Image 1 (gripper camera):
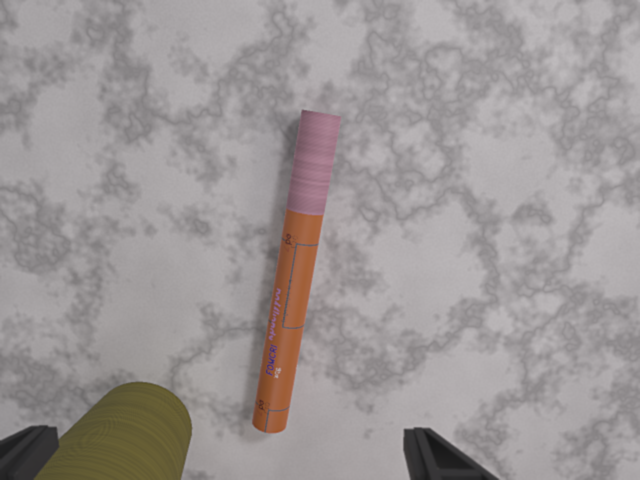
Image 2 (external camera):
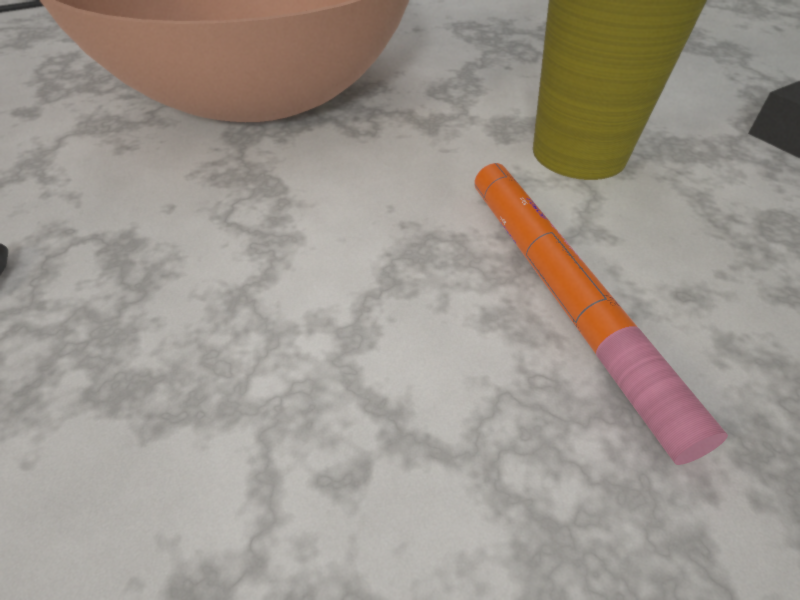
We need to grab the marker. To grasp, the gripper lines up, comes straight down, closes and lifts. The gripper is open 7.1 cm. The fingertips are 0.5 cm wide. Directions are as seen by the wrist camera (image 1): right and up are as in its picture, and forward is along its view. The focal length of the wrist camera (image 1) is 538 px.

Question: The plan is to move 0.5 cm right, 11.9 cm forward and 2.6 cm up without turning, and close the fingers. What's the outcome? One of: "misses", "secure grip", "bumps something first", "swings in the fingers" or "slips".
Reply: secure grip

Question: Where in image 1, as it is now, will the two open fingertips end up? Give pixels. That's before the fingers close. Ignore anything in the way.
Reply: [205, 273] and [371, 273]

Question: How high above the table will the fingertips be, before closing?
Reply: 0.8 cm

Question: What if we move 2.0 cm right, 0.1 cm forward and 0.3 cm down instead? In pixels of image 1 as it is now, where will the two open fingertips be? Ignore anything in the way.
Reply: [157, 447] and [499, 449]
